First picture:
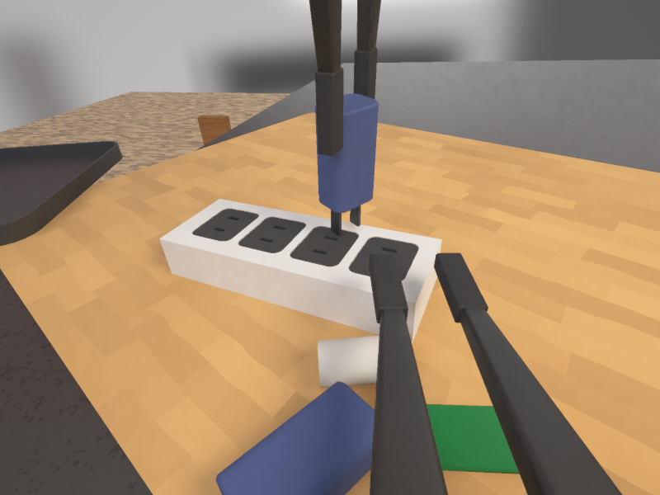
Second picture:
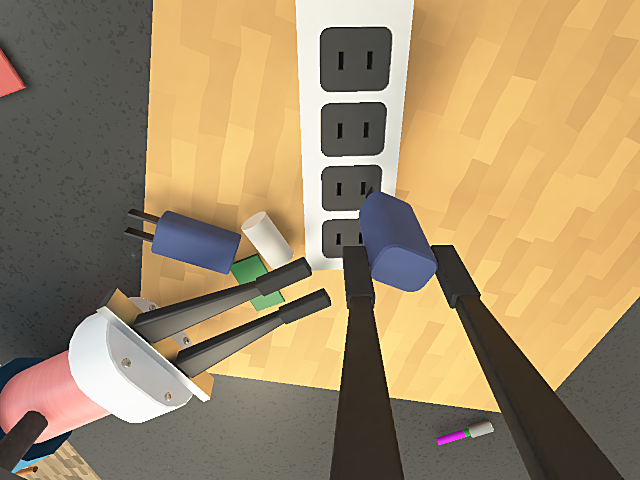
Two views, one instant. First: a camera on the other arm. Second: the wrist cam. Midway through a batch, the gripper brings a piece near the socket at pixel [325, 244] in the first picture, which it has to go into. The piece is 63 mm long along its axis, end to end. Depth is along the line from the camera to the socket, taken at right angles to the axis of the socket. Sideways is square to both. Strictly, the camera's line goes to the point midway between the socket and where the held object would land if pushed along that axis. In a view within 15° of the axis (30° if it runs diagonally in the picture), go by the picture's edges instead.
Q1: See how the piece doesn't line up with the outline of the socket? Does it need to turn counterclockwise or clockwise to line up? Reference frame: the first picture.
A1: counterclockwise
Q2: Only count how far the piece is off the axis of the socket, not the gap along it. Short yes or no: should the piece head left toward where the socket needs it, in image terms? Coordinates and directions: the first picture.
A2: Yes
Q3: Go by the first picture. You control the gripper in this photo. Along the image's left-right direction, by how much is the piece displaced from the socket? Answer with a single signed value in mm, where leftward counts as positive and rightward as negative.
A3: -10.5 mm
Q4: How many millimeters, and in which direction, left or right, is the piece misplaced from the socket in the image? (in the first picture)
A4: 10.5 mm, right
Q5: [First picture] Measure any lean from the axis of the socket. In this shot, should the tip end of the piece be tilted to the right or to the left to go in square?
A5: It should be tilted to the right.
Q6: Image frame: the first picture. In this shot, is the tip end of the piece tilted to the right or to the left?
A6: It's tilted to the left.
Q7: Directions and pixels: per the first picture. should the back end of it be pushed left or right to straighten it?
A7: left
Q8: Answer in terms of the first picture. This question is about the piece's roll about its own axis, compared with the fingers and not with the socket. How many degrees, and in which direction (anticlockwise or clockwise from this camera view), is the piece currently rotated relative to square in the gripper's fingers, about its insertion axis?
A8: 25°, clockwise
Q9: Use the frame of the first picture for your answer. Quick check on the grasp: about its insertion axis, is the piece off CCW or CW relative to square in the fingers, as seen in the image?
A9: CW
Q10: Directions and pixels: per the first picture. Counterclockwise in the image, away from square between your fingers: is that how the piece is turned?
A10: No
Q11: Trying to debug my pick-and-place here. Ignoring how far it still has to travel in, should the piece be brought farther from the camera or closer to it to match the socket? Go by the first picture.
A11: Closer
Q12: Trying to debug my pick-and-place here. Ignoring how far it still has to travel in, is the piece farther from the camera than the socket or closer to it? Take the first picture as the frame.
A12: Farther
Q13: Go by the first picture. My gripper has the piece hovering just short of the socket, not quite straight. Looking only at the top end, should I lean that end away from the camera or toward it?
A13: Away from the camera.
